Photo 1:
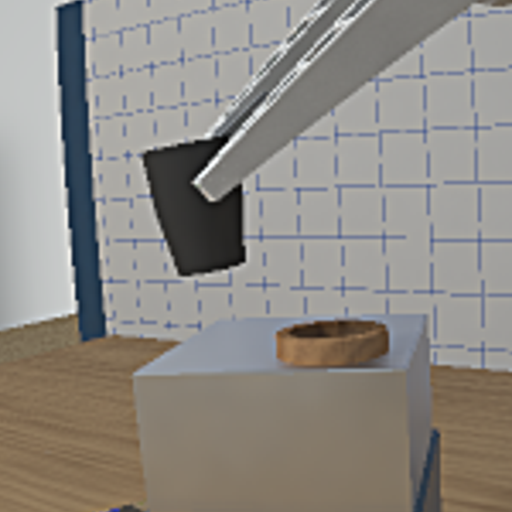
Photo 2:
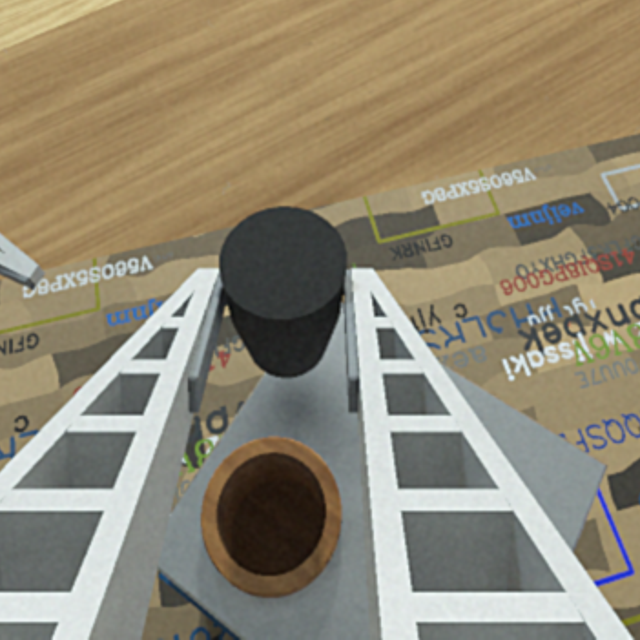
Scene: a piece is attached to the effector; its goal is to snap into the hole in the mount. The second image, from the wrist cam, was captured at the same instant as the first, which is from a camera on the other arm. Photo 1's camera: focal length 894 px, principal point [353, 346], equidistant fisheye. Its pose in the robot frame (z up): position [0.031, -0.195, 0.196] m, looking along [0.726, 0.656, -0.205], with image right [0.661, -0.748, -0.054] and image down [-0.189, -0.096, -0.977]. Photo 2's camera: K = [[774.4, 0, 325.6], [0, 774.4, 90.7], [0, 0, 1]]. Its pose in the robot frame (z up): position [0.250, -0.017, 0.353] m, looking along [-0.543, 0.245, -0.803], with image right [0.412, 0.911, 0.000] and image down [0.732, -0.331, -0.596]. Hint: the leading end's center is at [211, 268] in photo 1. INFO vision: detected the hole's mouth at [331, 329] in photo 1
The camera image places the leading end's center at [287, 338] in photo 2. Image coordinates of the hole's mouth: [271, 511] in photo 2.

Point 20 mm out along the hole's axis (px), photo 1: [327, 262]
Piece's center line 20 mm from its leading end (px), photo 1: [198, 198]
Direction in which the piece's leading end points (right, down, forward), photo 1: [0.17, 0.96, 0.24]
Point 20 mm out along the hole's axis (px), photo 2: [266, 497]
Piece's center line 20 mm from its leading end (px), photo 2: [285, 297]
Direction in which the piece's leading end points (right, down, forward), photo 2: [-0.01, 0.69, 0.72]
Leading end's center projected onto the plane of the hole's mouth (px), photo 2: [290, 366]
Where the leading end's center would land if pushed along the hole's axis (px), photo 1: [218, 342]
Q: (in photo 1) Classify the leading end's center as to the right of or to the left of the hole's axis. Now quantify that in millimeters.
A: 33.1 mm left
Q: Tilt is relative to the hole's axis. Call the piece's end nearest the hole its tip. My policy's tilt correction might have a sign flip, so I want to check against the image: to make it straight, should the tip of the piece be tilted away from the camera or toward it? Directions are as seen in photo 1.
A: The tip should be tilted toward the camera.
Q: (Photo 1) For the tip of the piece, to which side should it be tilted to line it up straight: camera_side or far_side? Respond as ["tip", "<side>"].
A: ["tip", "camera_side"]
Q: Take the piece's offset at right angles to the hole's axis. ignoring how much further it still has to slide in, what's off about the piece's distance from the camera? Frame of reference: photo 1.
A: it's too close
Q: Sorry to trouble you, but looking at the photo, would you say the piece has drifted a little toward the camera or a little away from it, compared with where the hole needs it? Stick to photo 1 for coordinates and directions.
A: toward
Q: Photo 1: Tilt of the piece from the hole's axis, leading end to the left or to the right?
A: Right
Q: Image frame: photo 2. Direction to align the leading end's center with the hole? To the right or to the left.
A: Left
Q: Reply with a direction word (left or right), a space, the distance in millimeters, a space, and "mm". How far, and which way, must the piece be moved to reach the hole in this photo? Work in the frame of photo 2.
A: left 3.7 mm
